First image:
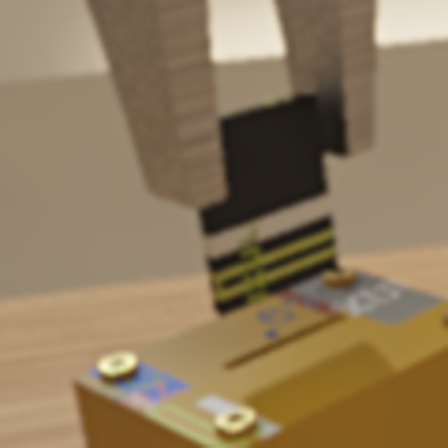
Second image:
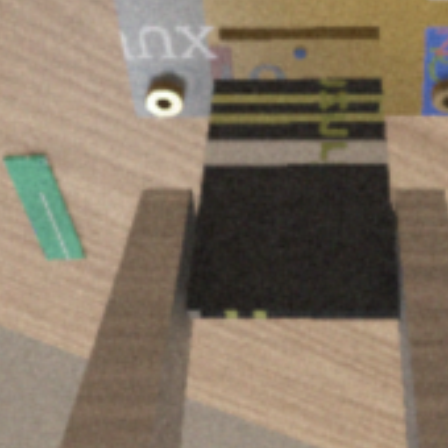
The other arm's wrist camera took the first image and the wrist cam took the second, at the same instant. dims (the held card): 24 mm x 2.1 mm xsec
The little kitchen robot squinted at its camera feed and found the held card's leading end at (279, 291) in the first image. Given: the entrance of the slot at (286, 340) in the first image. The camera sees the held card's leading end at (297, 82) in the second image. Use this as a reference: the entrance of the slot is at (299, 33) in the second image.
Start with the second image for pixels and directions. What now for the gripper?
It's lined up and straight, so slide it straight in.

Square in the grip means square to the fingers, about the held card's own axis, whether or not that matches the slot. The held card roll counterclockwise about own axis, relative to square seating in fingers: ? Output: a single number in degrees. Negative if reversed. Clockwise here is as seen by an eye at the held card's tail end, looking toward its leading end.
0
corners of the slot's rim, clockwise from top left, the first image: (220, 366), (338, 313), (348, 317), (229, 370)
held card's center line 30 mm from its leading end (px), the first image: (254, 120)
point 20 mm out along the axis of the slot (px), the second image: (296, 148)
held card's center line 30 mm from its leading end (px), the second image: (293, 296)
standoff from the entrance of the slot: 9 mm
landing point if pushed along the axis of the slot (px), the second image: (299, 33)
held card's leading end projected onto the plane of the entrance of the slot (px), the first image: (286, 340)
